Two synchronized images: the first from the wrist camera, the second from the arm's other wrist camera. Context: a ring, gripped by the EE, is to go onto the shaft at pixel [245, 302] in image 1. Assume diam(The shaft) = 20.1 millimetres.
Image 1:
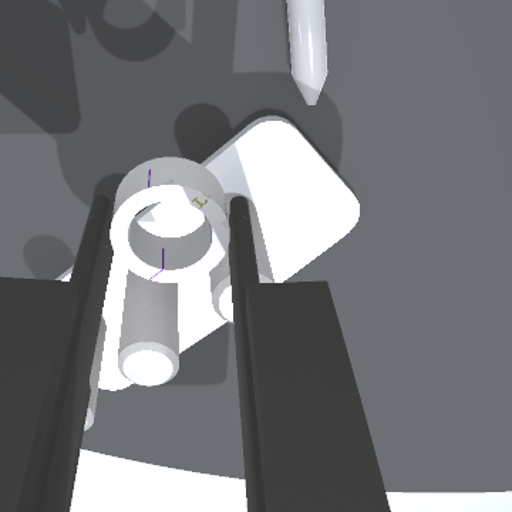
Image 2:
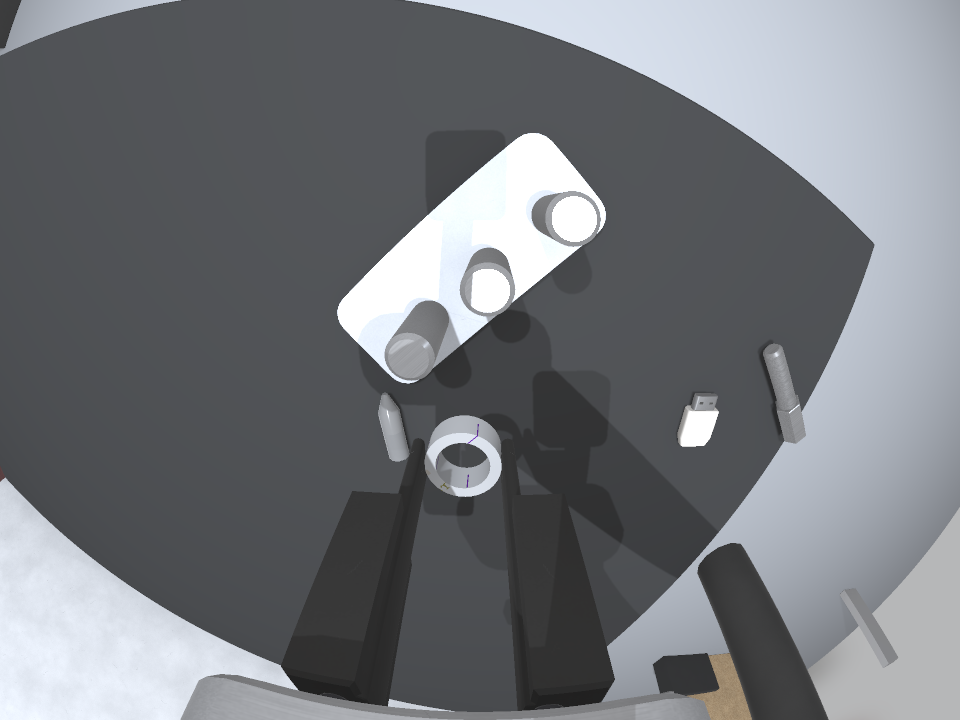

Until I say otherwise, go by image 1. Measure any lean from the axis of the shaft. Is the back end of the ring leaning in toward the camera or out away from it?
away
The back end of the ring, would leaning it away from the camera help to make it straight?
No
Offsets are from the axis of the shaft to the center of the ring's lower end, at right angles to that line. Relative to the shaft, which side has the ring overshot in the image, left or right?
Left
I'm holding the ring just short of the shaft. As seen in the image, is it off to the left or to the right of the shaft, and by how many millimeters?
To the left, 18.2 mm
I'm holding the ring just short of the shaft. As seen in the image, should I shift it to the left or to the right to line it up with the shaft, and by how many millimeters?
To the right, 18.2 mm
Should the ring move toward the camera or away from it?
away
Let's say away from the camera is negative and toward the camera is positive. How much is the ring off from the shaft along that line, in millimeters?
+38.1 mm
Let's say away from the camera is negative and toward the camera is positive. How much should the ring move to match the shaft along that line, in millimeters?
-38.1 mm
